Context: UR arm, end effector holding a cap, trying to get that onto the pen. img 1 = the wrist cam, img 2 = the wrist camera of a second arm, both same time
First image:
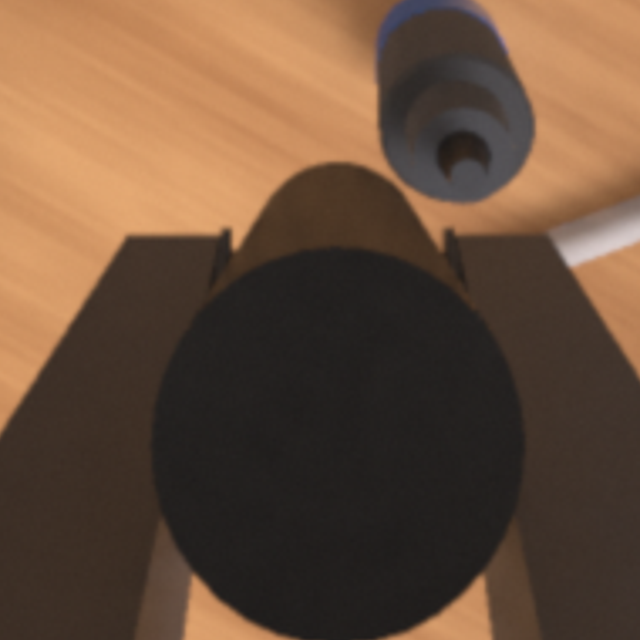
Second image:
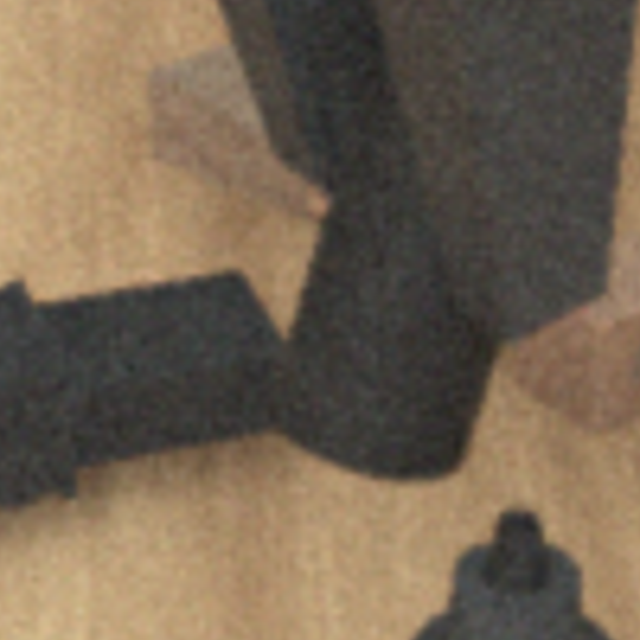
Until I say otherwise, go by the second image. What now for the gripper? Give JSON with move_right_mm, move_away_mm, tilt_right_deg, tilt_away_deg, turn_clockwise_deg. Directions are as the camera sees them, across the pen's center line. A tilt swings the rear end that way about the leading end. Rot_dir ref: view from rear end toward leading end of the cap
{"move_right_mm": 12.0, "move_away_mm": -6.5, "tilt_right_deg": -15, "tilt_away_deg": -9, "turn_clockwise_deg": 0}
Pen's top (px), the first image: [468, 176]
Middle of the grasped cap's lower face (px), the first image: [337, 249]
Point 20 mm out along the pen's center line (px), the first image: [492, 278]
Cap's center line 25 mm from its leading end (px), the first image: [337, 304]
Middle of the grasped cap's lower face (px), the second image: [365, 433]
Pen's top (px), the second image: [519, 520]
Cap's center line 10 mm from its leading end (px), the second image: [401, 319]
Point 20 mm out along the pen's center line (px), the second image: [528, 296]
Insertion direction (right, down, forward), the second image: [-0.01, 0.85, 0.52]
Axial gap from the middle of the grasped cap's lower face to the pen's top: 3 mm
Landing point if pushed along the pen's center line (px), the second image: [365, 468]
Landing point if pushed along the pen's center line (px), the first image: [338, 233]

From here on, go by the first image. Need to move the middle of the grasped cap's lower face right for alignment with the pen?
Yes

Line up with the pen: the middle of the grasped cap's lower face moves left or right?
Right
